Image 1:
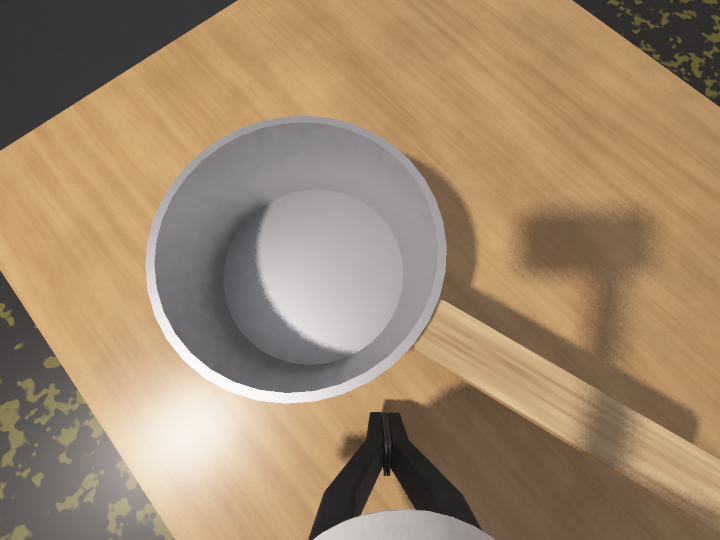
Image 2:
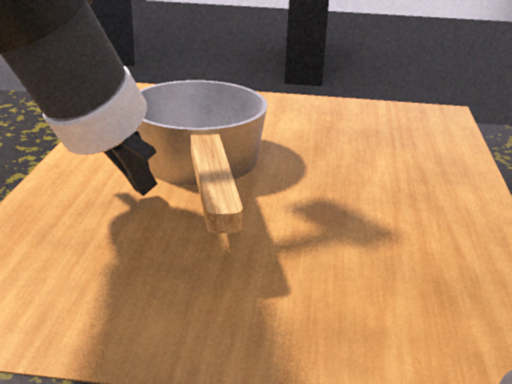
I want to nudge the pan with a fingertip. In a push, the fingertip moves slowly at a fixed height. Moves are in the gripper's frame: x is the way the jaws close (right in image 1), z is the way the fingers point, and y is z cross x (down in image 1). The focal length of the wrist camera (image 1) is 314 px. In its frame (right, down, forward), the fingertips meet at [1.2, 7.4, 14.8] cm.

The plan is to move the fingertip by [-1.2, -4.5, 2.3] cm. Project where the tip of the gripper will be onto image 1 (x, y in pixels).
[361, 317]

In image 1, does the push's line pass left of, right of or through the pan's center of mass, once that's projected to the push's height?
Right of it

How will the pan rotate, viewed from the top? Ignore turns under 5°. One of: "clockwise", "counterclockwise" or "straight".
counterclockwise

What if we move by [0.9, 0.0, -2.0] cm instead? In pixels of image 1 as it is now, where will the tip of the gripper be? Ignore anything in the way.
[410, 460]

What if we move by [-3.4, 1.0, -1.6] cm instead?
[307, 469]

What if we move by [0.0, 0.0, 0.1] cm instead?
[384, 424]

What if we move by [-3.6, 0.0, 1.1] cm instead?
[311, 409]
